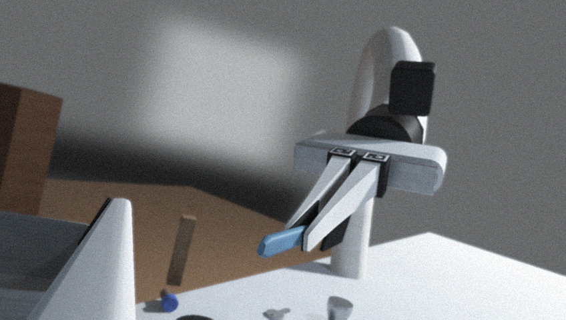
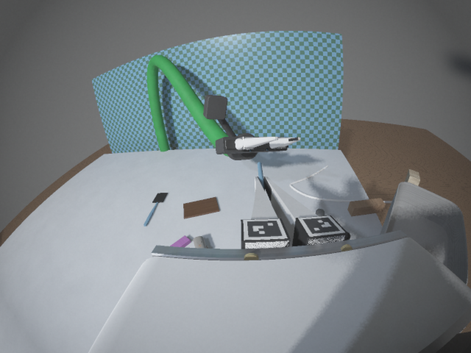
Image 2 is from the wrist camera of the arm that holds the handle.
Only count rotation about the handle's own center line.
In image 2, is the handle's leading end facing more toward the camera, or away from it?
away
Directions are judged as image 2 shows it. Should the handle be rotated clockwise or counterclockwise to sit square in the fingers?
clockwise
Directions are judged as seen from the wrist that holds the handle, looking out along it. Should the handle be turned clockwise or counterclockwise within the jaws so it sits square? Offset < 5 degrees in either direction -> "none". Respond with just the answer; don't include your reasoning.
clockwise
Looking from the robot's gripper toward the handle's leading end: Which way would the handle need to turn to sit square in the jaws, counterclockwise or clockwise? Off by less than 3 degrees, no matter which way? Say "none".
clockwise
